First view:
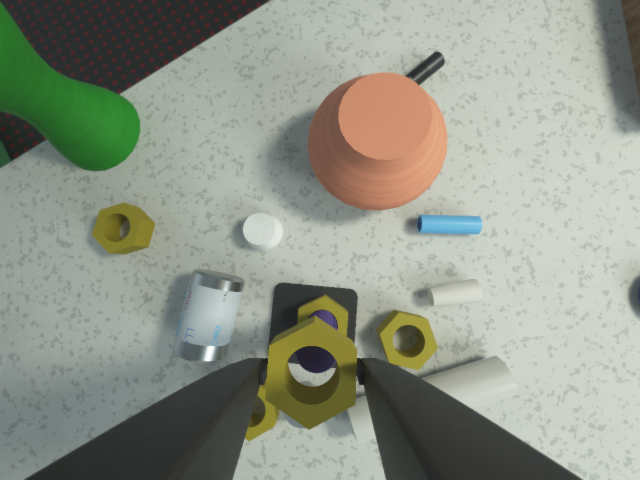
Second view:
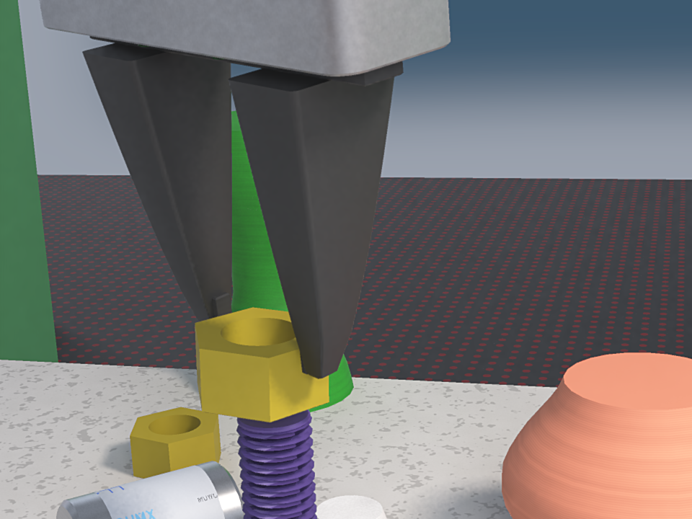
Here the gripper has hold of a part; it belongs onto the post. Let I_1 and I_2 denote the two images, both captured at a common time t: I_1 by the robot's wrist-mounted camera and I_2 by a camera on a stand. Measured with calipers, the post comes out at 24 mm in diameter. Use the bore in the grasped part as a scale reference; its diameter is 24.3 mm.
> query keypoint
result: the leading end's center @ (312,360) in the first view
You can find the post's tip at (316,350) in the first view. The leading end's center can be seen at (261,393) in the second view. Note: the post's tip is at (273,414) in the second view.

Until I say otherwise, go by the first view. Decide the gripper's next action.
Swing the part's tail end 3° left, pivoting on its leading end. Move the part 0.7 mm right and 3.2 mm towards the camera. Then guide it straight on.

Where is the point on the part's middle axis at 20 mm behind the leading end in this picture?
(311,374)

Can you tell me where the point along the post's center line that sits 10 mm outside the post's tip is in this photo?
(315,356)

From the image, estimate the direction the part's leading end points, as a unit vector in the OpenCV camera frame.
[0.00, 0.12, 0.99]

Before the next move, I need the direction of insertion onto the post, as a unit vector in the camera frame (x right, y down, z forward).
[0.06, 0.11, 0.99]

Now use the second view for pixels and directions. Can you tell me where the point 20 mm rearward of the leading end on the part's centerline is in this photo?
(260,332)

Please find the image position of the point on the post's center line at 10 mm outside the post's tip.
(271,384)

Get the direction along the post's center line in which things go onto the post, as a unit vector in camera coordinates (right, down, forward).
[0.05, 0.96, 0.26]

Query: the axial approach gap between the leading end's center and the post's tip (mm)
7.6 mm

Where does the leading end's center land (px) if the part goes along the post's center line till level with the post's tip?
(263,416)

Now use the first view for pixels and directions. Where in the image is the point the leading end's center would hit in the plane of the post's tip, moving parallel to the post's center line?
(313,356)

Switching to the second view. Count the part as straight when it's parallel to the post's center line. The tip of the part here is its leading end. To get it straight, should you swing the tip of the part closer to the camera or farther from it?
closer
